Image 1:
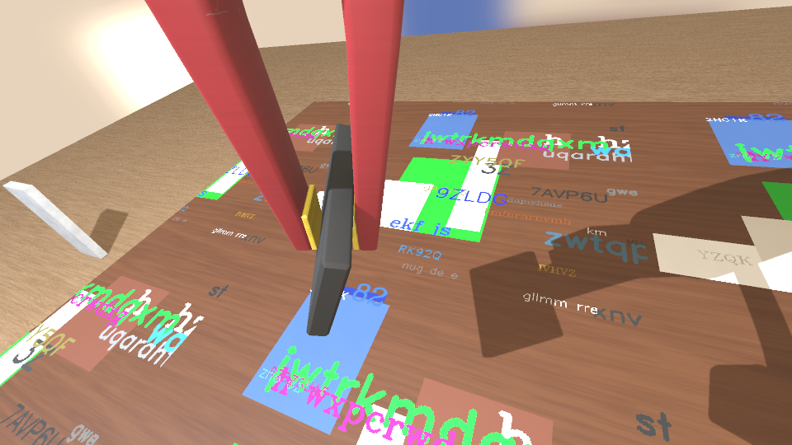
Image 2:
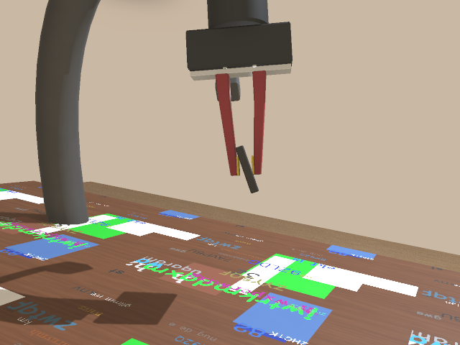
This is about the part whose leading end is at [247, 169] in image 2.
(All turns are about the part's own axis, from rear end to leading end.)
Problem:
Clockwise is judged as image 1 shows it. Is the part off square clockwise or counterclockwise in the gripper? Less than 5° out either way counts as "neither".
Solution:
clockwise
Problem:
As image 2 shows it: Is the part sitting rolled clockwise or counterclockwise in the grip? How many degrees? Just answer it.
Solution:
16° counterclockwise
